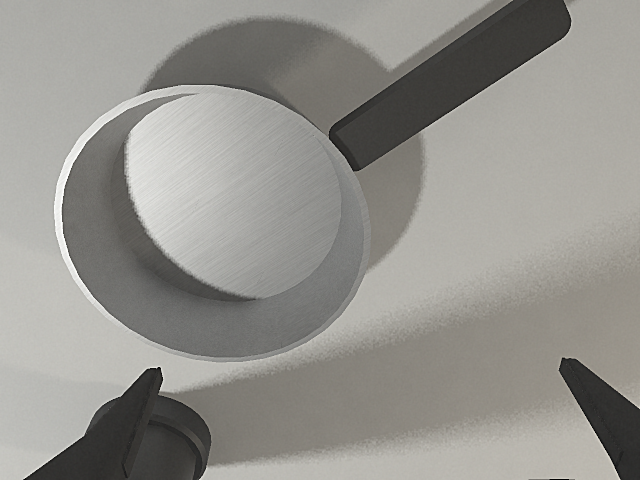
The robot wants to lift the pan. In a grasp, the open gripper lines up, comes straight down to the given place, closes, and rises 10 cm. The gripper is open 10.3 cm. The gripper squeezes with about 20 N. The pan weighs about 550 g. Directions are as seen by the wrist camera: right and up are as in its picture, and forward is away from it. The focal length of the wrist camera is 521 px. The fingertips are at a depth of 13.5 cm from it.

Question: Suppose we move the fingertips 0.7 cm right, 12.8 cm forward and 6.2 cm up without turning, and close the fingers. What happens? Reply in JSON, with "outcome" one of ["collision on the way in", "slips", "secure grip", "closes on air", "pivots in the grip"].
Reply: {"outcome": "pivots in the grip"}

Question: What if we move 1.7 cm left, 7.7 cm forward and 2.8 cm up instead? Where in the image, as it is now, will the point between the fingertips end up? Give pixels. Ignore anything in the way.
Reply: [304, 253]

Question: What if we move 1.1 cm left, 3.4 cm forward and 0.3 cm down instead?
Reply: [317, 350]

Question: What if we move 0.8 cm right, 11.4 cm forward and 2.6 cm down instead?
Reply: [359, 364]

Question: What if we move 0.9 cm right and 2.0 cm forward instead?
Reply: [387, 351]
